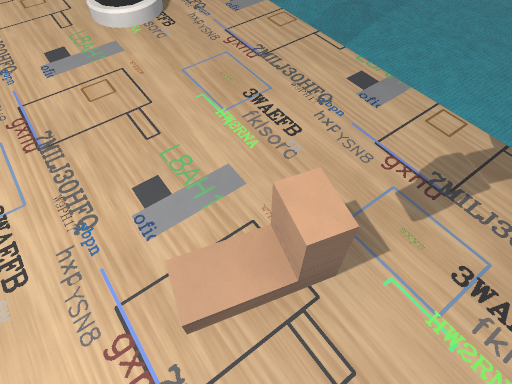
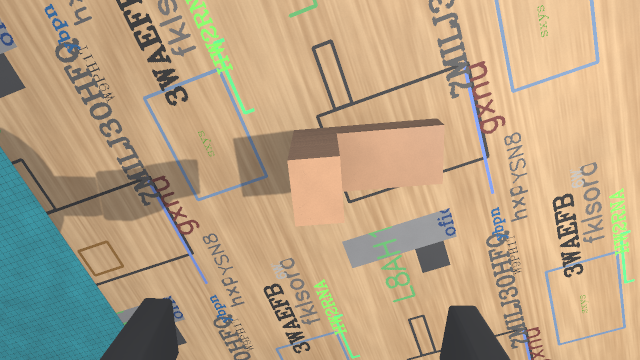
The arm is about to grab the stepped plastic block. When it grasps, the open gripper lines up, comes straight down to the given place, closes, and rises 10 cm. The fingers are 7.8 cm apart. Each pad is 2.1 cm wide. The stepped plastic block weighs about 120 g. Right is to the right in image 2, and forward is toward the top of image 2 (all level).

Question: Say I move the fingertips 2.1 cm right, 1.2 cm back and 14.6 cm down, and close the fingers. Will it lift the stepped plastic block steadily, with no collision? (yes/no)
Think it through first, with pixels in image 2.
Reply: Open fingertips: [286, 177] and [409, 180]
Their height above the table: 3.8 cm
Way in: clear.
The fingers overlap it by 2.5 cm from their tips.
Width at the pads: 3.0 cm
Once gripped, the pads press on it head-on.
Weight: about 120 g
Center of mass: [347, 165], 2.1 cm horizontally from the middle of where it's gripped
The pads can hold that.
Answer: yes

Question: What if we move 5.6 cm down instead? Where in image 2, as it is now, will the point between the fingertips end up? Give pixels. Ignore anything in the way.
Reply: [313, 233]

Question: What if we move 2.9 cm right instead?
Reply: [408, 330]

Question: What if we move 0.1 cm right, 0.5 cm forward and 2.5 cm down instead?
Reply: [314, 267]

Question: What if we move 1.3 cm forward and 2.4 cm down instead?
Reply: [311, 247]

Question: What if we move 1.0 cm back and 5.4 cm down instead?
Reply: [313, 257]
